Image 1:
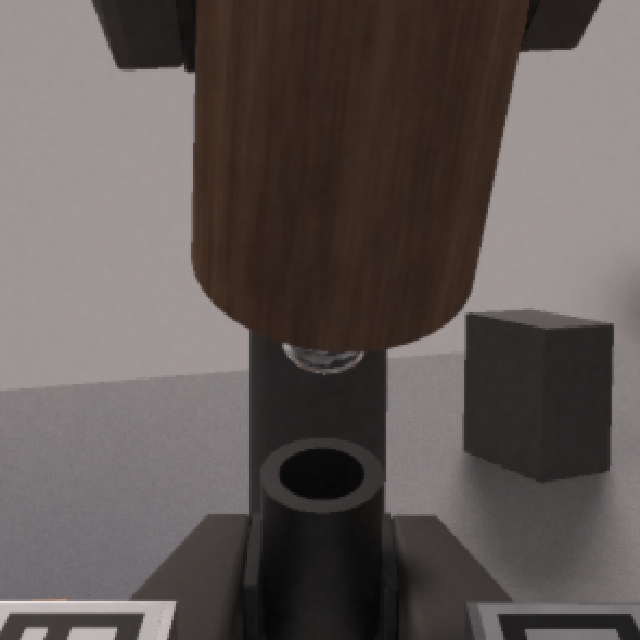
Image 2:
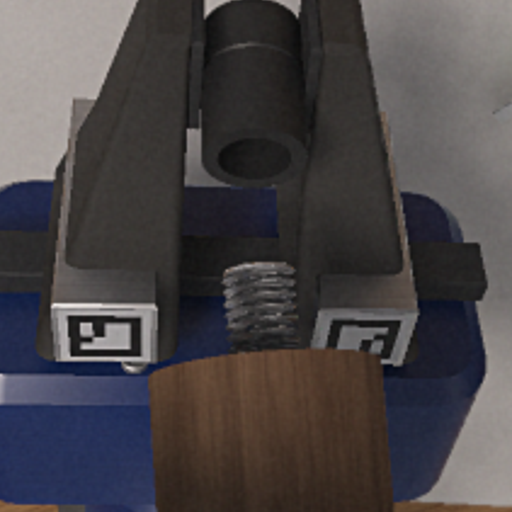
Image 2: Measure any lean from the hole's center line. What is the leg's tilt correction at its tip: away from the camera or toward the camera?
The tip needs 15° away from the camera.
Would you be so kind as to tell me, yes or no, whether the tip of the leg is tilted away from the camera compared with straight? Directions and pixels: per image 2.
No
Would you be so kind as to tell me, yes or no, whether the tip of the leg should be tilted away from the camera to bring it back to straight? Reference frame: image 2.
Yes
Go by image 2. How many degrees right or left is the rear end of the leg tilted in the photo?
3° right.
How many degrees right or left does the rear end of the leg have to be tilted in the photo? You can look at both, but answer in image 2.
3° left.
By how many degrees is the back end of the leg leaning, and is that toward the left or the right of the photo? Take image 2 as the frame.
3°, toward the right.
